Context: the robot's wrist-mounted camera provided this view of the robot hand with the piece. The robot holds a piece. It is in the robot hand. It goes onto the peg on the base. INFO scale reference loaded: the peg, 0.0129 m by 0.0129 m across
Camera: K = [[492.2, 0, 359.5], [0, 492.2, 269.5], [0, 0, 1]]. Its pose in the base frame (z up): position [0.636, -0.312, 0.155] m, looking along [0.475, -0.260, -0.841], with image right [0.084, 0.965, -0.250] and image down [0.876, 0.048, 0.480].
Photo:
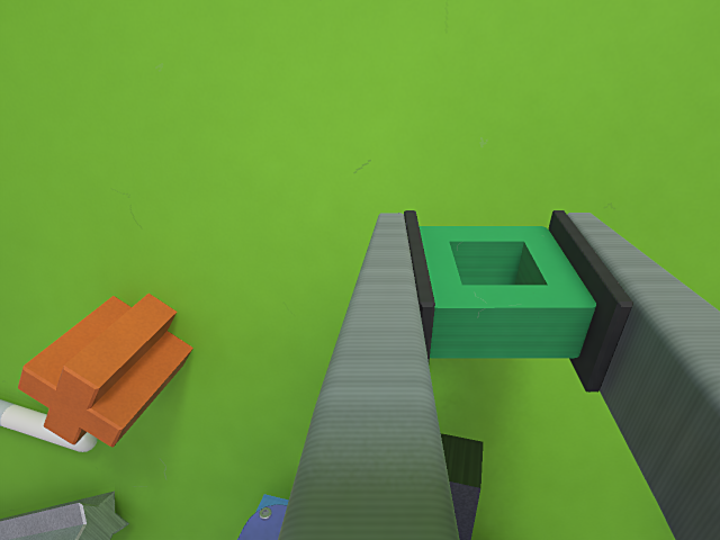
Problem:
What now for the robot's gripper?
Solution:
Swing the piece's rear end 4 deg farther from the camera, pivoting on its leading end. Twist it 15 deg clockwise, as seen from its rear end. Shift the piece 2 mm left and 3 mm farther from the camera. Then slide it straight on.
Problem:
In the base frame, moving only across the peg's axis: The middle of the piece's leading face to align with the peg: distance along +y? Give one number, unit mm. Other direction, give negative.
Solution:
-2
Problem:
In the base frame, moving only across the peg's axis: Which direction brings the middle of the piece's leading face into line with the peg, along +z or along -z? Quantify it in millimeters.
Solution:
3 mm -z
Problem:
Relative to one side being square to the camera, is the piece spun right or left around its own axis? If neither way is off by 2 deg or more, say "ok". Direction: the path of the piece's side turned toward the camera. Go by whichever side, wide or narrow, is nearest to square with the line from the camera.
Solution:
right
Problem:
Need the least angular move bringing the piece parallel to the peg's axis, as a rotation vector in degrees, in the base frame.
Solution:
[0, -4, 1]
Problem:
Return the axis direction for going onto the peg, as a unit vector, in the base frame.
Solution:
[1.00, -0.09, 0.00]
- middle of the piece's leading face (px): (486, 310)
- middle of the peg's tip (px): (453, 457)
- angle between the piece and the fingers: 90 deg
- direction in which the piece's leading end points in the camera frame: [0.00, 0.83, 0.56]
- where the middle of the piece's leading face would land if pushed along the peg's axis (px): (461, 470)
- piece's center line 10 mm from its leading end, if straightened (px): (494, 261)
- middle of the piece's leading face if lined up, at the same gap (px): (476, 299)
